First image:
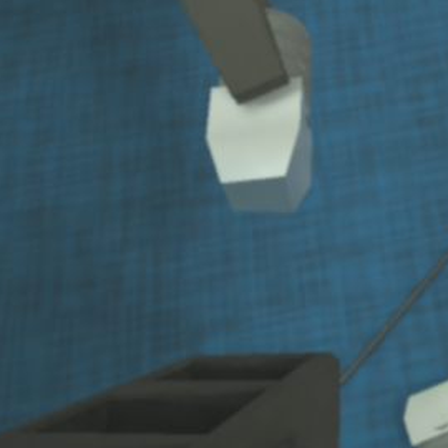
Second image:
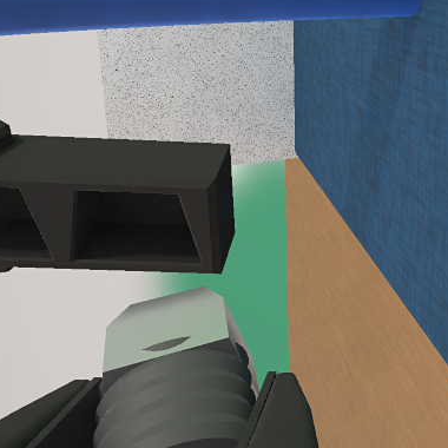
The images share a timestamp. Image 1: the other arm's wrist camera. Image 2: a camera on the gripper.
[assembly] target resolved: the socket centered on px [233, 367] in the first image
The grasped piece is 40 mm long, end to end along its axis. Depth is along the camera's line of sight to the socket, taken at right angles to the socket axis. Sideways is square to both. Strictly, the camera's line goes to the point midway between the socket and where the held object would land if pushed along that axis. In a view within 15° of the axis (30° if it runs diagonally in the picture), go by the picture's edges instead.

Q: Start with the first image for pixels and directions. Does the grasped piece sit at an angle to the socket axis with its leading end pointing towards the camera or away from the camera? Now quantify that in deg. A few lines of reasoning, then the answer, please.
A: If it were straight, the grasped piece would be seen about 94° from end-on
It's seen about 112° from end-on
Its rear end leans 112 - 94 = 18° away from the camera, so its leading end points towards the camera
Answer: Towards, 18 degrees
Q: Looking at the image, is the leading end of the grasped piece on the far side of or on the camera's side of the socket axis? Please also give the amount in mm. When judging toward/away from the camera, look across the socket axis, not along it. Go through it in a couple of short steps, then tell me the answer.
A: The first image: leading end at [258, 196], socket at [233, 367]
The second image: leading end at [173, 317], socket at [132, 229]
Let g be the gap along the axis, d the offset away from the first image's camera, and s the offset to the right in the first image
s ≈ 3.7 mm
In the first image it looks 34.5 mm out along the axis: 0.99 g + 0.12 d = 34.5
In the second image it looks 17.5 mm across the axis (right is positive): 0.74 d + 0.68 s = 17.5
Solving: g = 32.4 mm, d = 20.2 mm
Answer: Far side, 20.2 mm
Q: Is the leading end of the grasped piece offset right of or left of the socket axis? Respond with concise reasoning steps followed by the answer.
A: Leading end at [258, 196], socket at [233, 367]
Gap along the axis ≈ 32.4 mm
Pushed straight in, it lands at [253, 353]
Its miss has a component of 19.5 px right
Scale that way ≈ 5.26 px/mm
Offset = 19.5 / 5.26 = 3.7 mm
Answer: Right
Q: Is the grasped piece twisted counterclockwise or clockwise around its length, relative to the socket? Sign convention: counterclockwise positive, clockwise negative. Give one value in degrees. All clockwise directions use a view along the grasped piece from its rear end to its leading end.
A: 5
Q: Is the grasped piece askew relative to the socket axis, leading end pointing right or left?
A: Left
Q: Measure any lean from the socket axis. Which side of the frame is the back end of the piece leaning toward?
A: Right
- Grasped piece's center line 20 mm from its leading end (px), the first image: [263, 114]
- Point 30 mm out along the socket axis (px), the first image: [239, 202]
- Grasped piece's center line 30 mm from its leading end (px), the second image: [178, 431]
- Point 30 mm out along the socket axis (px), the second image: [85, 311]
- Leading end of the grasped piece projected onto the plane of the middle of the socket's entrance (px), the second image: [208, 228]
